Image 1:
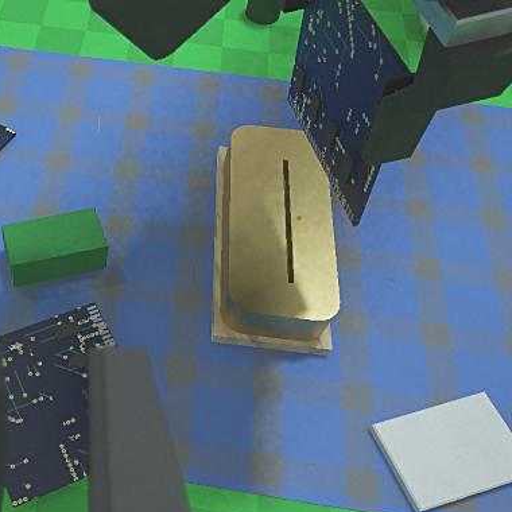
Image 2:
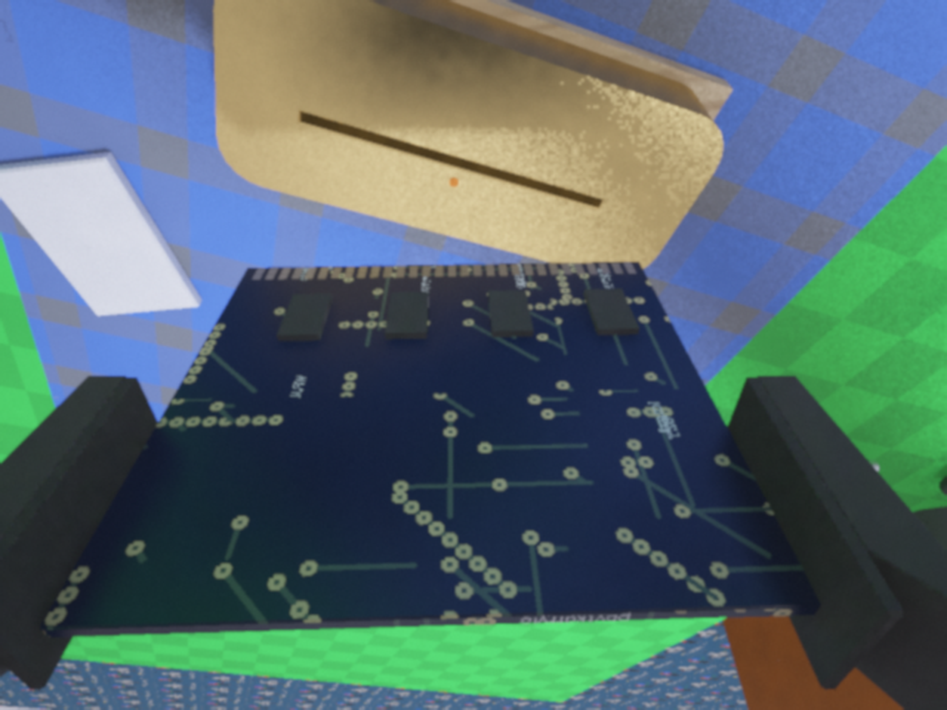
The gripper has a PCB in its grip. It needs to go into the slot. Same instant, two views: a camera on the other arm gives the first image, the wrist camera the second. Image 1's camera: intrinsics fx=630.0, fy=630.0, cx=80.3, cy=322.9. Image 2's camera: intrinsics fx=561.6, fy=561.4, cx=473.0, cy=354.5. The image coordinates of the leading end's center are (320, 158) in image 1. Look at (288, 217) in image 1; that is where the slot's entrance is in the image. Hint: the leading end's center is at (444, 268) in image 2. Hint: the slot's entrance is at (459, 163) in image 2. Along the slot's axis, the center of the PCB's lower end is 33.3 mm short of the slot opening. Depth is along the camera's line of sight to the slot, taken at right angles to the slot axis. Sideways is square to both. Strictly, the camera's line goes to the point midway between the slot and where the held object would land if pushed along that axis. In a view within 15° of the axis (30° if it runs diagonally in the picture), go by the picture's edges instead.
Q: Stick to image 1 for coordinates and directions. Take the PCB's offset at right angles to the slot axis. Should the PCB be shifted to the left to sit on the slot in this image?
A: Yes

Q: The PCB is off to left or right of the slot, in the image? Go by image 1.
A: Right

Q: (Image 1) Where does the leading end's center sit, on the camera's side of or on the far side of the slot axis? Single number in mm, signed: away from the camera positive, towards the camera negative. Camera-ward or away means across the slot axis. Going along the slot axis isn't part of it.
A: -1

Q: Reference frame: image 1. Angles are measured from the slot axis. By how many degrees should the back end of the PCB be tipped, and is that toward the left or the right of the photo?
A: 7.7°, toward the right.

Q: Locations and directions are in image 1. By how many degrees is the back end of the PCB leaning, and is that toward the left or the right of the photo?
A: 7.7°, toward the left.

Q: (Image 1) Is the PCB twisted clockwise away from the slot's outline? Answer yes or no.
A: No

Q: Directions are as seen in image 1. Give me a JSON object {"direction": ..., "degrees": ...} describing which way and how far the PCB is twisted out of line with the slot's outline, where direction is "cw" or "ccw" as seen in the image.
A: {"direction": "ccw", "degrees": 17.4}
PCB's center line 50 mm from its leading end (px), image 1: (354, 28)
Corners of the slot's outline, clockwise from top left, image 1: (283, 160), (288, 160), (294, 281), (288, 280)
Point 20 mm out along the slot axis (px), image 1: (304, 181)
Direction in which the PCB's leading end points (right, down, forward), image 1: [0.13, 0.50, 0.85]
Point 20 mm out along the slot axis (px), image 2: (457, 219)
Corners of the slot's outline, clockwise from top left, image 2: (303, 113), (600, 200), (596, 208), (302, 123)
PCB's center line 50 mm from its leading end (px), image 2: (438, 542)
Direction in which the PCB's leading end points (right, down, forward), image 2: [-0.03, -0.62, 0.79]
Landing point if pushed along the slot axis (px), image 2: (450, 165)
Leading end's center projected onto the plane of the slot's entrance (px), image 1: (290, 220)
